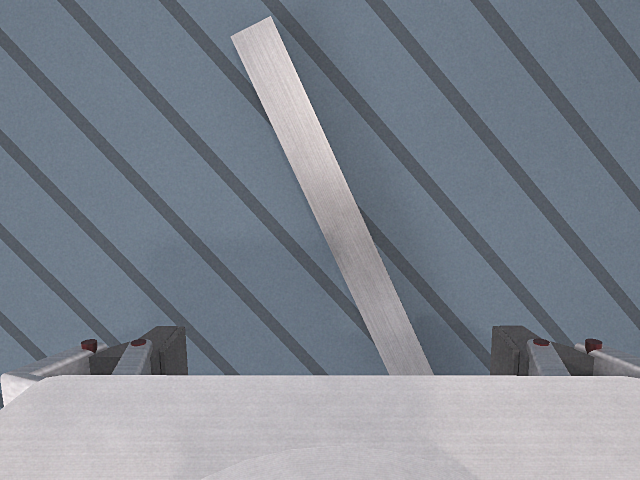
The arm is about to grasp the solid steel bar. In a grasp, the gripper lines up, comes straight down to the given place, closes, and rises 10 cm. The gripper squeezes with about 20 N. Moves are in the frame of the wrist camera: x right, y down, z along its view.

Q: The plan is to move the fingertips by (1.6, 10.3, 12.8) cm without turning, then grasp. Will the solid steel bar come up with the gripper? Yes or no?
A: No
